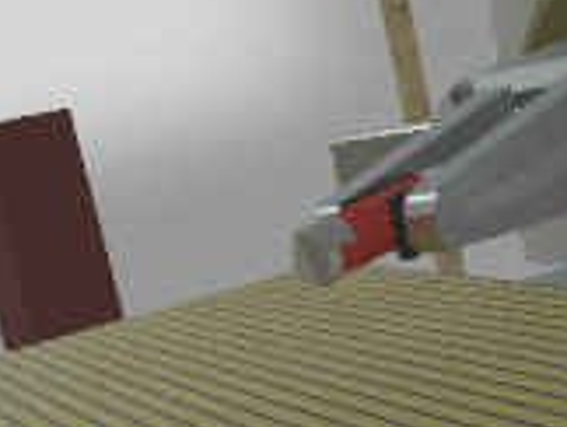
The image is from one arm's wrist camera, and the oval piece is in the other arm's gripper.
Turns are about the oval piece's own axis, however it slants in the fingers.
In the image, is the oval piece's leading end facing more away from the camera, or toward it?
toward
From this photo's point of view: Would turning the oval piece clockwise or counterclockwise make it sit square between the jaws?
clockwise
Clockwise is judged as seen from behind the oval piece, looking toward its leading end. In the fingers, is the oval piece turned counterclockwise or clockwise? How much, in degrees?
clockwise, 13°
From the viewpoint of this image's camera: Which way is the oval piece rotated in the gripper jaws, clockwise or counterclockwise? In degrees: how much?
counterclockwise, 13°
